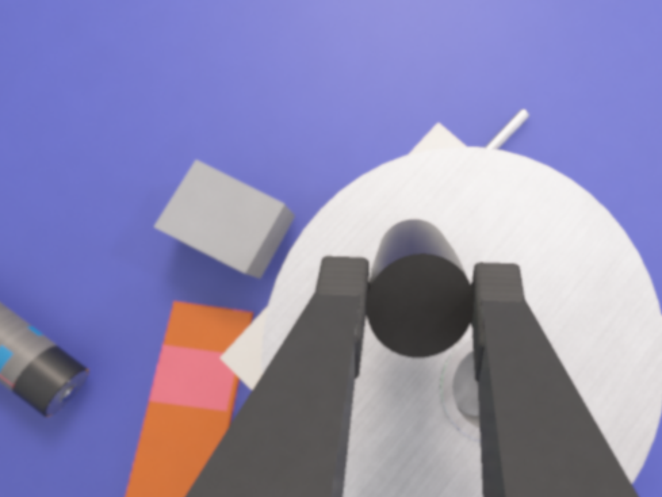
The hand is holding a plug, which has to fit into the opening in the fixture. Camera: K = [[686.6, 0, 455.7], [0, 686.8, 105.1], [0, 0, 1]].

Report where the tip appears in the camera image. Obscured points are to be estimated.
[413, 252]
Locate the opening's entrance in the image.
[492, 387]
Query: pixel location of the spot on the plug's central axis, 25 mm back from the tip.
[419, 295]
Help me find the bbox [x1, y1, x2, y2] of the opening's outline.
[452, 344, 531, 430]
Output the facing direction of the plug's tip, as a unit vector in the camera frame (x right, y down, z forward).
[-0.11, -0.12, 0.99]
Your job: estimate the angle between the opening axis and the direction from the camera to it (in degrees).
8 degrees
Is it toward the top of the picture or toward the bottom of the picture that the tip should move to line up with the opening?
Down
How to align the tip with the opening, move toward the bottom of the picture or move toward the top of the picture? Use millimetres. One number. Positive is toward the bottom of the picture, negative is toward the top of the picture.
30.3
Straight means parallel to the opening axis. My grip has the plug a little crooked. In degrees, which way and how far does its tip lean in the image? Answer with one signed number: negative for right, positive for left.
2°
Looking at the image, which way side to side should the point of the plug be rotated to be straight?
Right
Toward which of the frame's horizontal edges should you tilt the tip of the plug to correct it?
Toward the bottom edge
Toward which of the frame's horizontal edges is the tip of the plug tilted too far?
Toward the top edge
